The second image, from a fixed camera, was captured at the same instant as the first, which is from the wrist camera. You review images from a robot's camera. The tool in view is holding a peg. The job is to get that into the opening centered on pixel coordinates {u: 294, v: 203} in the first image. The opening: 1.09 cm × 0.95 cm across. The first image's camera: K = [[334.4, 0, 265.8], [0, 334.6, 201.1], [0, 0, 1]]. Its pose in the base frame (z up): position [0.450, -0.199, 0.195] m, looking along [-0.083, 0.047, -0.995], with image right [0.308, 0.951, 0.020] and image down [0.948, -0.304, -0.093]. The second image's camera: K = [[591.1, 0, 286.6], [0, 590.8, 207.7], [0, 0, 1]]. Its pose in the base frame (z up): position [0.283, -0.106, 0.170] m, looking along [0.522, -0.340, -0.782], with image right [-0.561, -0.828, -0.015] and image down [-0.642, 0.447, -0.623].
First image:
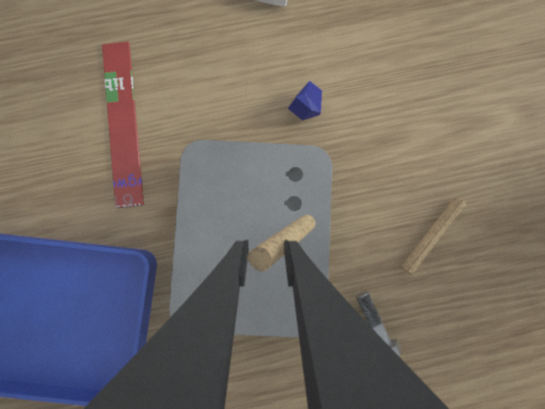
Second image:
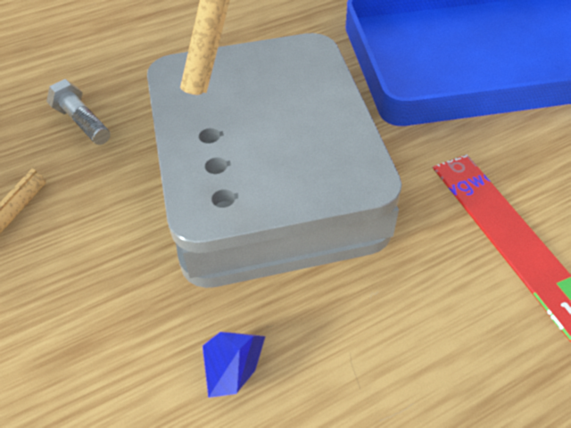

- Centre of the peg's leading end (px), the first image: (307, 222)
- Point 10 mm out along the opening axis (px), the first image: (296, 201)
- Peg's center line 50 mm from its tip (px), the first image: (273, 248)
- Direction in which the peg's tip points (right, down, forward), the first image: [0.37, -0.14, 0.92]
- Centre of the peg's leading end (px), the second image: (191, 89)
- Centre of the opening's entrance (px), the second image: (216, 165)
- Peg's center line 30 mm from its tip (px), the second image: (209, 13)
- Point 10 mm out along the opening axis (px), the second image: (213, 148)
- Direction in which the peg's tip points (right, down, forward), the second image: [-0.30, 0.81, 0.50]
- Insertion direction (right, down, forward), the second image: [0.01, 0.62, 0.78]
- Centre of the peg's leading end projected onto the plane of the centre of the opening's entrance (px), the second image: (201, 146)
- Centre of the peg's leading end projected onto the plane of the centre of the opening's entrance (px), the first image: (300, 224)
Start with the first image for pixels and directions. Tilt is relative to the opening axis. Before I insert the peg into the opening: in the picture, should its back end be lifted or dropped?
Lifted
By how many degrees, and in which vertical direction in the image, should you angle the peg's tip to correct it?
13° down
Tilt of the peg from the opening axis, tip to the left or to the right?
Right
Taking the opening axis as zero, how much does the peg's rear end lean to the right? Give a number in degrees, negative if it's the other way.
-23
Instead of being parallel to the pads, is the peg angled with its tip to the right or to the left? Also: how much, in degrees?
Right, 22°
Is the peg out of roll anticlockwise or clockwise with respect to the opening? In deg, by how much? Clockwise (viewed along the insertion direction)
Anticlockwise, 3°
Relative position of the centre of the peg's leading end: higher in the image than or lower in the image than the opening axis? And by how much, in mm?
Lower, 12.9 mm
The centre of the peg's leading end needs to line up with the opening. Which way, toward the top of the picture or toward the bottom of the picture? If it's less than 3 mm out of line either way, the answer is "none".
Up
